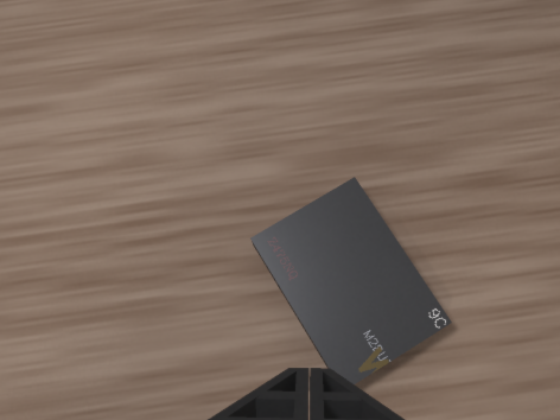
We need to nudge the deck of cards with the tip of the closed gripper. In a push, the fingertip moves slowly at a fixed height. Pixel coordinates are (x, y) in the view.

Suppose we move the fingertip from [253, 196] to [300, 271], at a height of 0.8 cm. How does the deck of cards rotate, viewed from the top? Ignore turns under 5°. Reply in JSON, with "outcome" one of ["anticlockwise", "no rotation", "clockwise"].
{"outcome": "anticlockwise"}

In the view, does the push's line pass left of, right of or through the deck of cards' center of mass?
Left of it

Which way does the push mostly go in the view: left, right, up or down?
down
